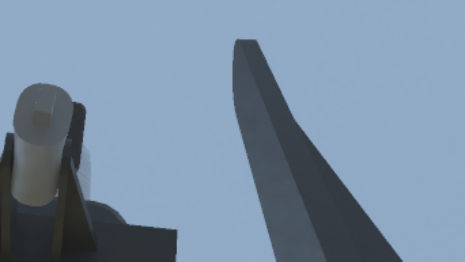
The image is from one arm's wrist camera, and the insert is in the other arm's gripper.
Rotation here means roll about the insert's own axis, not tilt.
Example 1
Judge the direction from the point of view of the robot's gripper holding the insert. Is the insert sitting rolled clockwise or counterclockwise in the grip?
Counterclockwise
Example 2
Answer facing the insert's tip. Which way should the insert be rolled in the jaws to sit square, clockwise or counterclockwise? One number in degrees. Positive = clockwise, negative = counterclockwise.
-5
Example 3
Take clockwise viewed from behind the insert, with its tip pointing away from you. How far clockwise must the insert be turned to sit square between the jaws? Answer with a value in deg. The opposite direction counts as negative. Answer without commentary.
5
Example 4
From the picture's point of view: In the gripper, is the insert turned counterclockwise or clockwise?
Clockwise
